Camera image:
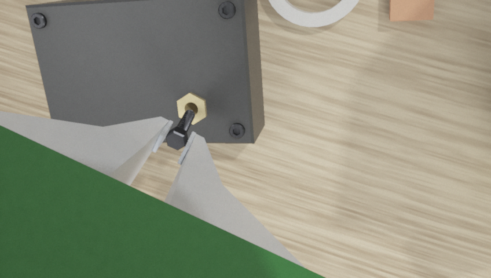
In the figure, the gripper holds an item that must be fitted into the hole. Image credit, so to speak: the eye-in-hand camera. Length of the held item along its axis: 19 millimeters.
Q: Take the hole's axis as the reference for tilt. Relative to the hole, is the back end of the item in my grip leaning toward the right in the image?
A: Yes

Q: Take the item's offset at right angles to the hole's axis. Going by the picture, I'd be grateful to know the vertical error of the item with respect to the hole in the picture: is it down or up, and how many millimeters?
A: Down, 1.3 mm

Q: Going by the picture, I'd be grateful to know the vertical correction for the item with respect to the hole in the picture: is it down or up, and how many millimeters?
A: Up, 1.3 mm

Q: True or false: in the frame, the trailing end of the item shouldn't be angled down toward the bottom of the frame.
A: True

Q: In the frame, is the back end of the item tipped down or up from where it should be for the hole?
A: down
